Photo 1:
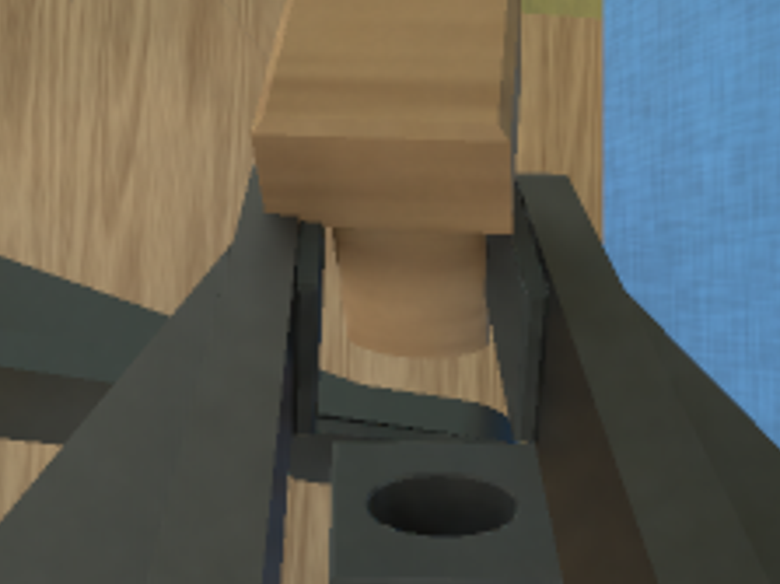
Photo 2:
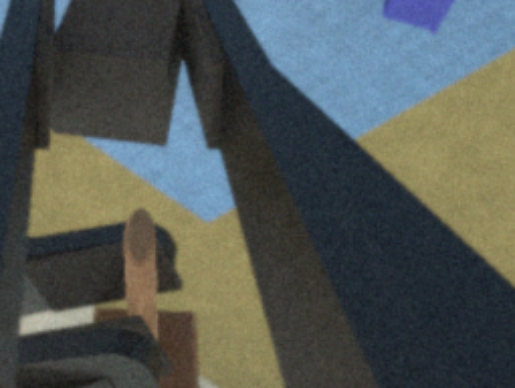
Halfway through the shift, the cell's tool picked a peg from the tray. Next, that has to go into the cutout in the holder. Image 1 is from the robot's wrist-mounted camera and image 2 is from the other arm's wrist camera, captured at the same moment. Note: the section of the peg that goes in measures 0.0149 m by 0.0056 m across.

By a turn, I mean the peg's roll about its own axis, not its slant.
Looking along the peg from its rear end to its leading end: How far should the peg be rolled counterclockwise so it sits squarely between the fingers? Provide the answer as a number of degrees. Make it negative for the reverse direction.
7
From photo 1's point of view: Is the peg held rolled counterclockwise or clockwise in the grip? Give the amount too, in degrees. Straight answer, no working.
Clockwise, 7 deg
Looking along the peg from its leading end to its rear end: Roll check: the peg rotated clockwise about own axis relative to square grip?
No
